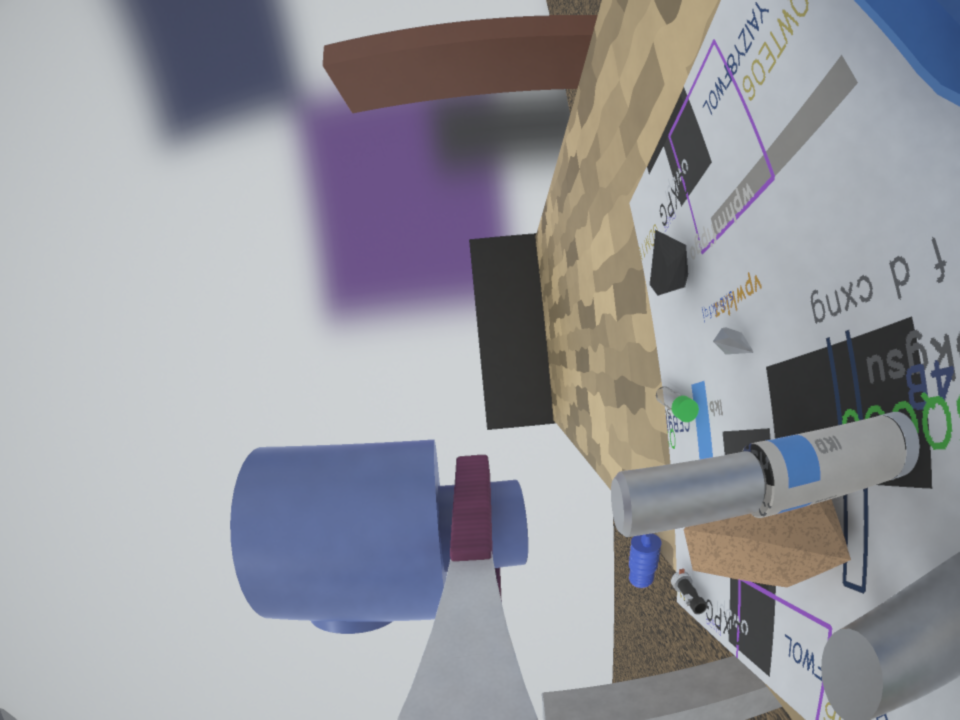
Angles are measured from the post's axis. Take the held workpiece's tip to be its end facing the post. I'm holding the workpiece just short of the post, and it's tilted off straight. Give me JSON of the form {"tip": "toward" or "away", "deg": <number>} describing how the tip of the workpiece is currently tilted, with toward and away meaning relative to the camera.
{"tip": "away", "deg": 7}
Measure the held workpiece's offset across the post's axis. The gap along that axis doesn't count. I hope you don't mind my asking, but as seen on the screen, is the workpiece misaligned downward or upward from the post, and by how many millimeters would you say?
Downward, 1.8 mm
